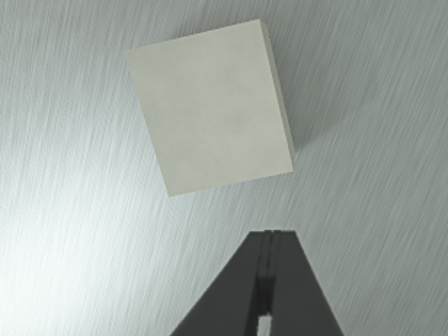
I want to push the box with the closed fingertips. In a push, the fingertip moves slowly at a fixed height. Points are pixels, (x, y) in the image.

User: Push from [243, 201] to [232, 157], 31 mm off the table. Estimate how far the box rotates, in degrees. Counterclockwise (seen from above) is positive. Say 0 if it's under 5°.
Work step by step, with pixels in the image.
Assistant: In the image, it goes mostly up.
The center of mass is at [219, 108].
The push's line passes through the center of mass.
Pushing up, through the center of mass, slides it with almost no turn.
Answer: 0
